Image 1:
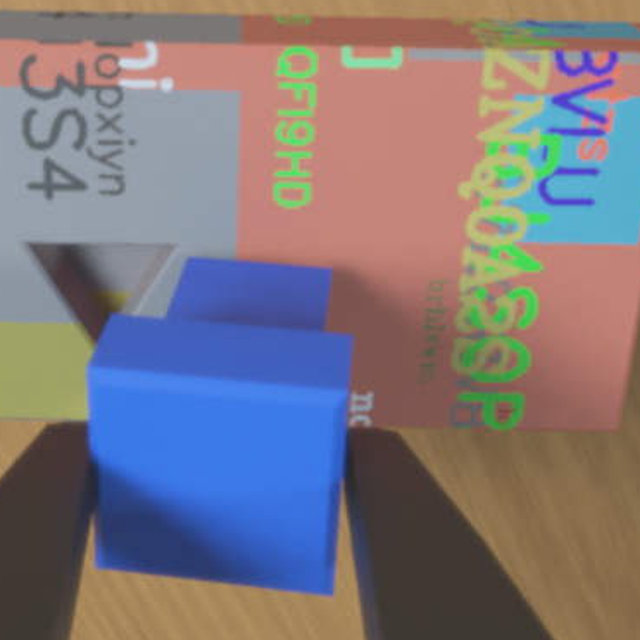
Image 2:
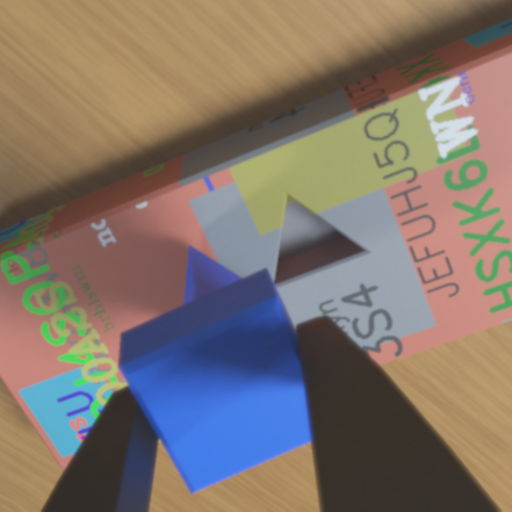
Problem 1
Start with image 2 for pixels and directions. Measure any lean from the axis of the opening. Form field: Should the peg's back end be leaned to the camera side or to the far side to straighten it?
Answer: The back end should be leaned 4° to the far side.

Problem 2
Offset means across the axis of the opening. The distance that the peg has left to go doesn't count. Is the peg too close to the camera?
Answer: No.

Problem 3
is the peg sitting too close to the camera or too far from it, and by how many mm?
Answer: too far from the camera, 6.1 mm

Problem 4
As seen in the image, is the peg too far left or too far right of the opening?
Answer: Too far left

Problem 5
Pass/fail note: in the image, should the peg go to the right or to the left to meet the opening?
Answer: To the right

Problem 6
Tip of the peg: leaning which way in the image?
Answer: Left

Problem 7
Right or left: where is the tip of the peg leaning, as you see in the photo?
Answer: left
